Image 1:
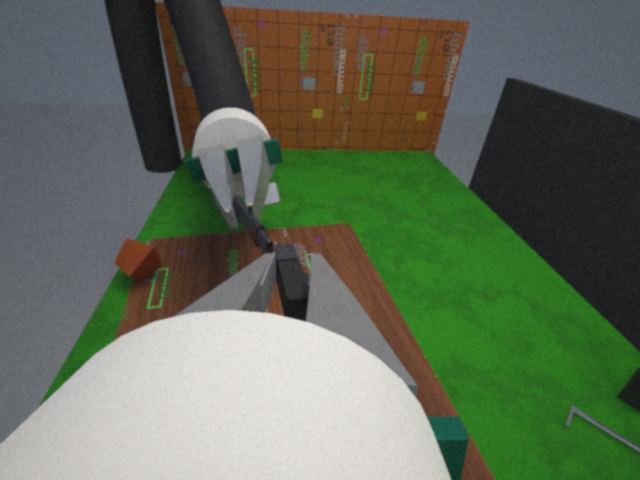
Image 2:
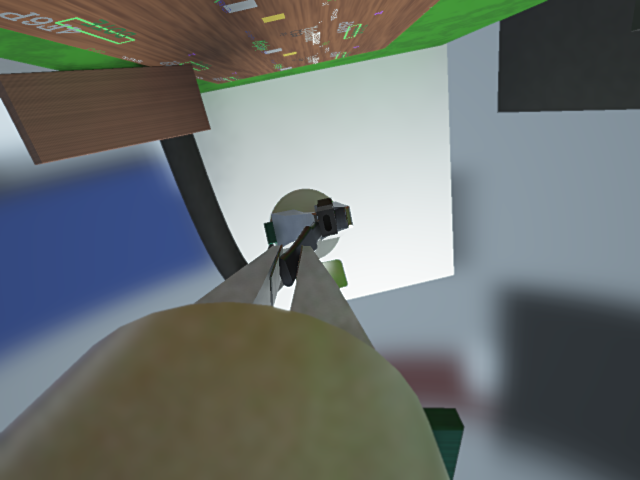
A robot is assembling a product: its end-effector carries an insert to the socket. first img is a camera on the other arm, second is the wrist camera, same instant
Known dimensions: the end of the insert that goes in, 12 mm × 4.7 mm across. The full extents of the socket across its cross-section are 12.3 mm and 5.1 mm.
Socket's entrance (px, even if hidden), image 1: [283, 257]
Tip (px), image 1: [269, 249]
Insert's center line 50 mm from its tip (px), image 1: [241, 212]
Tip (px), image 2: [317, 229]
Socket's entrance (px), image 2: [327, 223]
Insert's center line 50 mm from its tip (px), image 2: [291, 263]
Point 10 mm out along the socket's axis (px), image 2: [327, 226]
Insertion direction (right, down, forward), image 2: [0.02, -0.32, 0.95]
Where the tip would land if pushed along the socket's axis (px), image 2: [317, 225]
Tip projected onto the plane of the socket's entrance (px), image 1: [271, 258]

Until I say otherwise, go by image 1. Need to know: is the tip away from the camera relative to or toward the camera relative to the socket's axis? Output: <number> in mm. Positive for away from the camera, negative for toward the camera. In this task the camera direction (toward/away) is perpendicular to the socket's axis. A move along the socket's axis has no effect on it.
-2

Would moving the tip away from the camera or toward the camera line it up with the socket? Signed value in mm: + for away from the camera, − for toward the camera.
2

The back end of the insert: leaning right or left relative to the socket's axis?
Left

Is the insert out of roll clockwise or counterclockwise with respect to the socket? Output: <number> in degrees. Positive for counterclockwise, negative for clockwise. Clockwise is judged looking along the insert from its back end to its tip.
4

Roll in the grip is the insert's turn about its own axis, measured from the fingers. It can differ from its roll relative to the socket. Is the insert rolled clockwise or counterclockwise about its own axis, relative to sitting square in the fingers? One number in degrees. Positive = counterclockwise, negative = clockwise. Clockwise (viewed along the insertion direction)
18

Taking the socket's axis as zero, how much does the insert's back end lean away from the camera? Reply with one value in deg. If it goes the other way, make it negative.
-8

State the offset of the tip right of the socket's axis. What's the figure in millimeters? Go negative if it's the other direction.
-7

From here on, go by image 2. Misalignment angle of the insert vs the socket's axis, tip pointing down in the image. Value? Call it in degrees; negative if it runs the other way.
-8

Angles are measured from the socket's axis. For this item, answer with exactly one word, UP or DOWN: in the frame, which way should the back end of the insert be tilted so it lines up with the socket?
UP

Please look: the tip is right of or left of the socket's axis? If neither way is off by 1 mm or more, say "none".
Left

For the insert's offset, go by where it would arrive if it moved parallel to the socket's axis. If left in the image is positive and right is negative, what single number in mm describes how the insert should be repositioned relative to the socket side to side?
-7 mm
